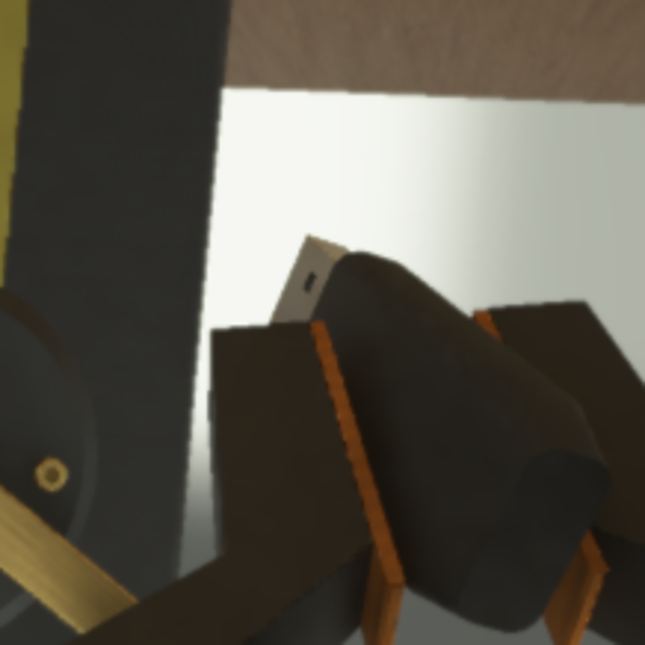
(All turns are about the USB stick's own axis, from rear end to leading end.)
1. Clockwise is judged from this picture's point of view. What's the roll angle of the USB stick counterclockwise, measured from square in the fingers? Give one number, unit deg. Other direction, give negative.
-24
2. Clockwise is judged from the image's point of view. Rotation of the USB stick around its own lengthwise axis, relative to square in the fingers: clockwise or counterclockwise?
clockwise
